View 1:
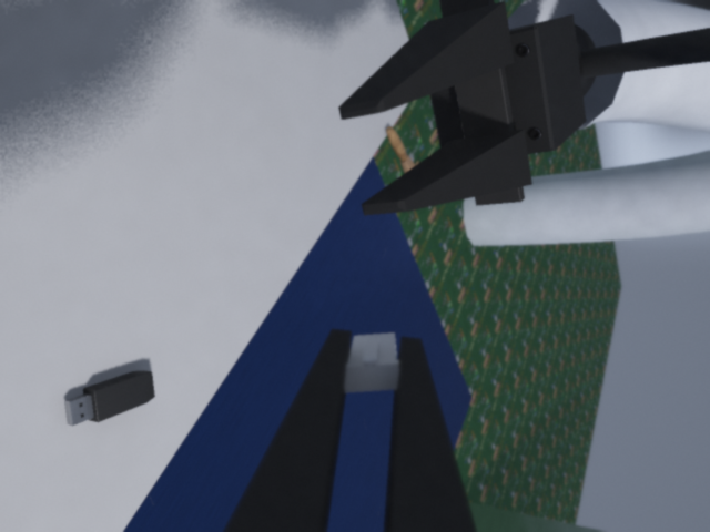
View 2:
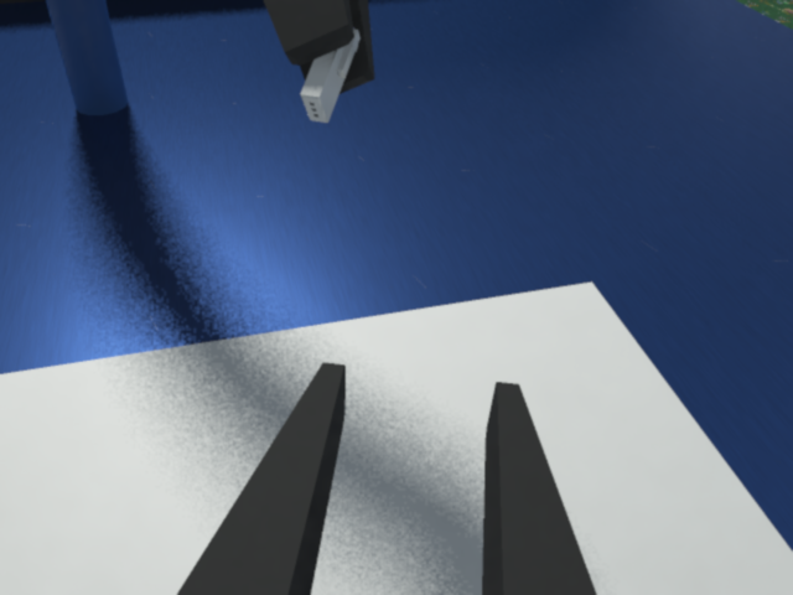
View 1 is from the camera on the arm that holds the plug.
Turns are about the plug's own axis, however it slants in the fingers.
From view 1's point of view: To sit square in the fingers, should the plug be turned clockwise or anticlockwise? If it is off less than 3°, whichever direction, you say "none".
clockwise
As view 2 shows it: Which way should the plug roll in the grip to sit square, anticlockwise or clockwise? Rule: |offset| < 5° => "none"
anticlockwise
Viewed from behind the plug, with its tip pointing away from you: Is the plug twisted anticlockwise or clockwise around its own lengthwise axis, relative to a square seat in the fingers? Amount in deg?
anticlockwise, 11°
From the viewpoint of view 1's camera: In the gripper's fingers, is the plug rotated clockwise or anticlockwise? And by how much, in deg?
anticlockwise, 11°
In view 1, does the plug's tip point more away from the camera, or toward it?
away
